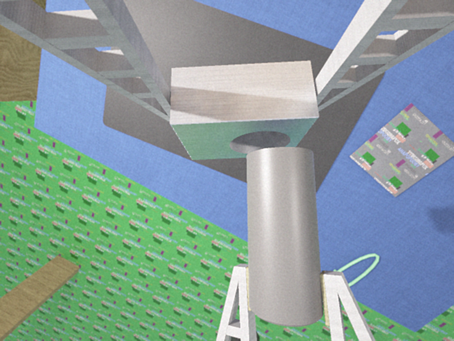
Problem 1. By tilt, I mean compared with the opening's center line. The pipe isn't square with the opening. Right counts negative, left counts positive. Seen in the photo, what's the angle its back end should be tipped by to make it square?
-3°
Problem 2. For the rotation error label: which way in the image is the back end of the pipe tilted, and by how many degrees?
Left, 3°
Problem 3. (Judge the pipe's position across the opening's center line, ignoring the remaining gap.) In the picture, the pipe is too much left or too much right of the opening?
Too much right
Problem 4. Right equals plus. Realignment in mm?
-7.1 mm
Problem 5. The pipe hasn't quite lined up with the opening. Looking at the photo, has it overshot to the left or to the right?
It has overshot to the right.
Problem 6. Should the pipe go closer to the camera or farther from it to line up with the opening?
Farther
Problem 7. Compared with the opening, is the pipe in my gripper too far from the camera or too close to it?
It's too close to the camera.
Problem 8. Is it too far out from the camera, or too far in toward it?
Too far in toward the camera, 8.0 mm.
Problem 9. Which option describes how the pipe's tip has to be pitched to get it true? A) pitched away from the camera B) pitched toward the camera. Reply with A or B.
A
